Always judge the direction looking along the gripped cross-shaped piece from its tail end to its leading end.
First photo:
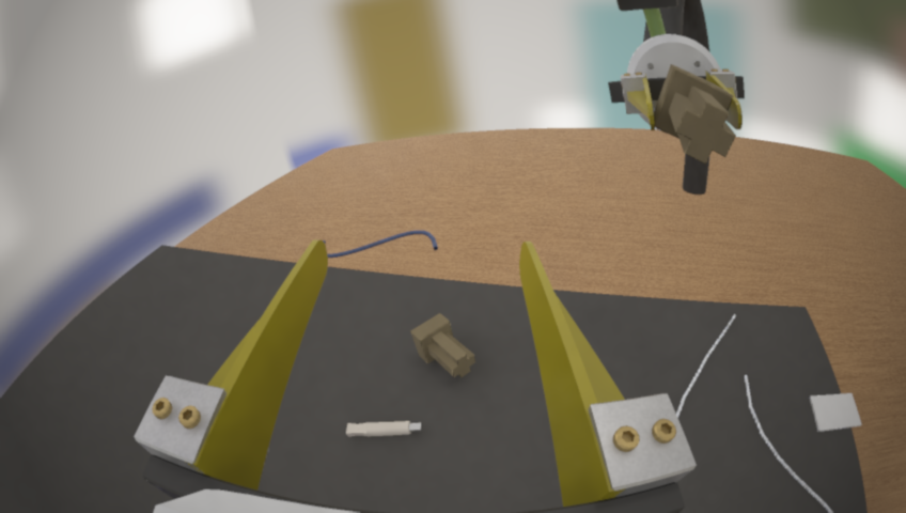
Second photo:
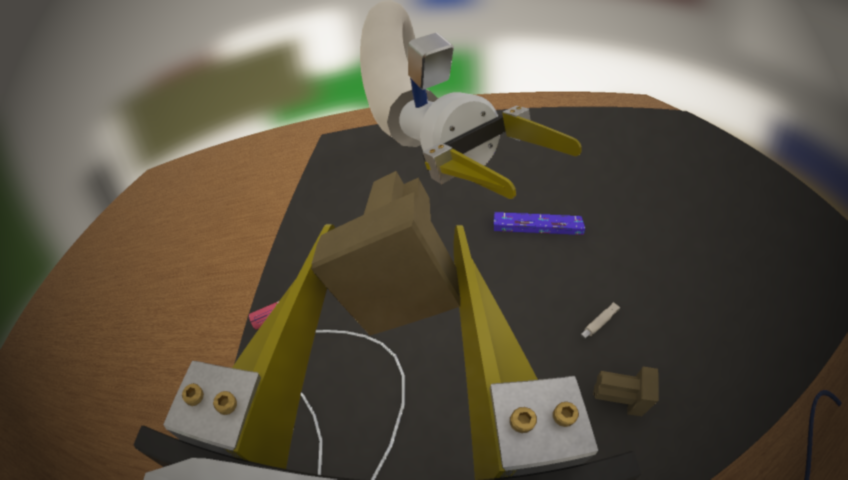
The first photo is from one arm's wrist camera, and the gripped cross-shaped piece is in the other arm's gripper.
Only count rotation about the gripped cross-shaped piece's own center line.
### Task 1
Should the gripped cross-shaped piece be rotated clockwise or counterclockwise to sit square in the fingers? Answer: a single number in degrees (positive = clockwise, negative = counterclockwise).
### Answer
27.0
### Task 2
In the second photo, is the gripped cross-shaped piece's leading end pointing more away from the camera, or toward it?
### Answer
Away
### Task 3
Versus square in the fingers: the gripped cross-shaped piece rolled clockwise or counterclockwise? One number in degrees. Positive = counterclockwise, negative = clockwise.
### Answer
27.0
